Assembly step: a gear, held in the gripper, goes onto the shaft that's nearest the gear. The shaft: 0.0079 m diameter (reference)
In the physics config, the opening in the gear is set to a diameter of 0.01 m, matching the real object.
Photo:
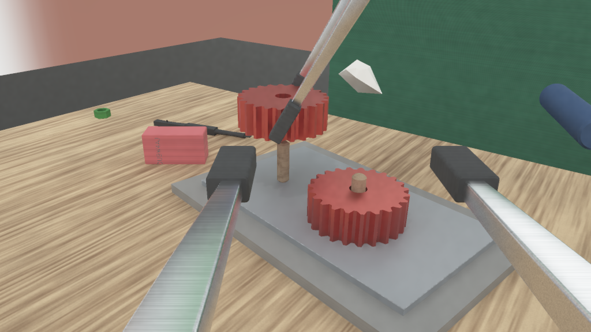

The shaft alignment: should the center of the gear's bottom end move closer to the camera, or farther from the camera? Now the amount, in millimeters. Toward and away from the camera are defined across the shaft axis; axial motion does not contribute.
0.5 mm closer

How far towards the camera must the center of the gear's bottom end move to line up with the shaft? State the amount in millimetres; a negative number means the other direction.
0.5

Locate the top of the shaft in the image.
x=283, y=141

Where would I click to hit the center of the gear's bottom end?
x=282, y=125

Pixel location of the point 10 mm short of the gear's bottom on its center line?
x=283, y=110

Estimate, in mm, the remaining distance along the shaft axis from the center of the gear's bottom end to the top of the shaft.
10.5 mm

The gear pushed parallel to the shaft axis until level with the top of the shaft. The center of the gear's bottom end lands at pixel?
x=282, y=141

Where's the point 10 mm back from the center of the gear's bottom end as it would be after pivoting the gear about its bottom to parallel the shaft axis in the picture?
x=282, y=110

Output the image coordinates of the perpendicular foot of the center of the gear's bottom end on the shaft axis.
x=283, y=126
